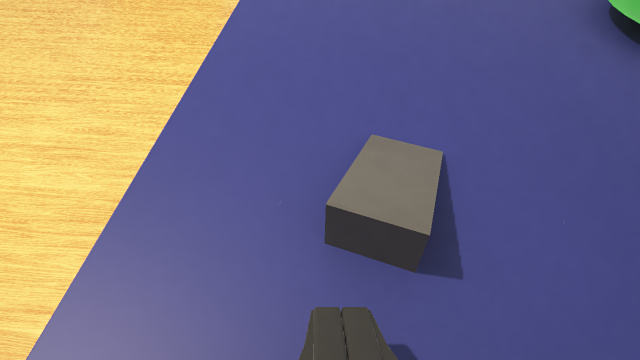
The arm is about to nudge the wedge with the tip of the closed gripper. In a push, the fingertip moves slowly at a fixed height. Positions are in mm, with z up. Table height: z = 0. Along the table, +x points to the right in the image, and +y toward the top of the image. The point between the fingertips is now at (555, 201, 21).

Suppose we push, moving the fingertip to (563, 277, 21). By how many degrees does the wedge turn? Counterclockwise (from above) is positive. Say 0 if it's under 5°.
-16

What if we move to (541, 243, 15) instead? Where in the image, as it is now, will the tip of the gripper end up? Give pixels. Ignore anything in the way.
(305, 247)
